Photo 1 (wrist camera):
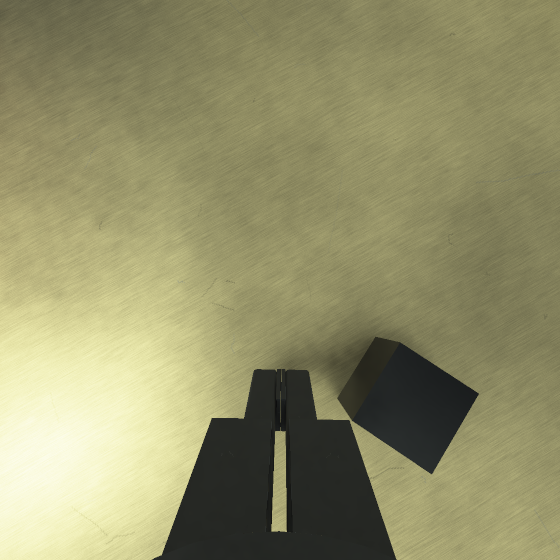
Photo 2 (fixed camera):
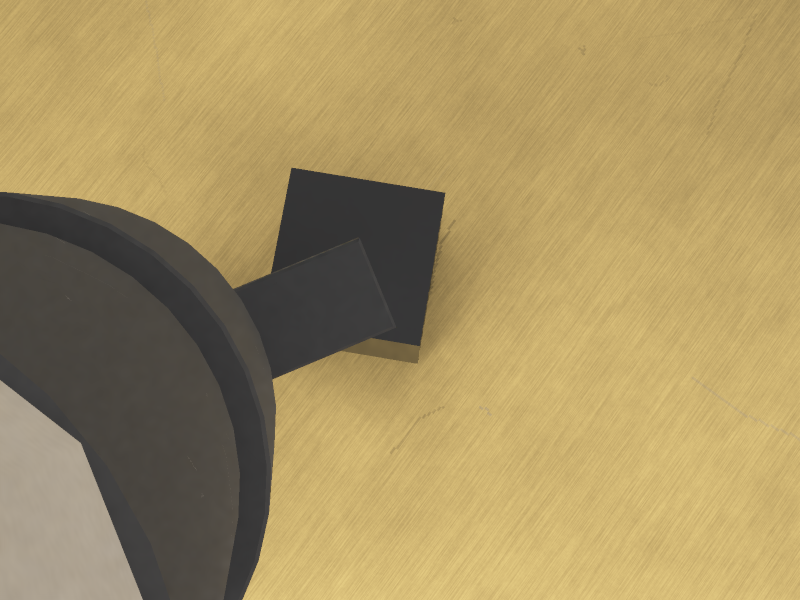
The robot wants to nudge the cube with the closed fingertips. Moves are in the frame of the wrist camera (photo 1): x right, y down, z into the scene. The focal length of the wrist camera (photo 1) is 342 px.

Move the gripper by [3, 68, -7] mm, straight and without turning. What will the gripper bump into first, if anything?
Nothing

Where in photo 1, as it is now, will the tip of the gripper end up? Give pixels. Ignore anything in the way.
[287, 521]

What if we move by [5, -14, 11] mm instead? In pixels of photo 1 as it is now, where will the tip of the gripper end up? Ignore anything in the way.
[290, 351]

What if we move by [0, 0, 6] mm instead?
[281, 379]
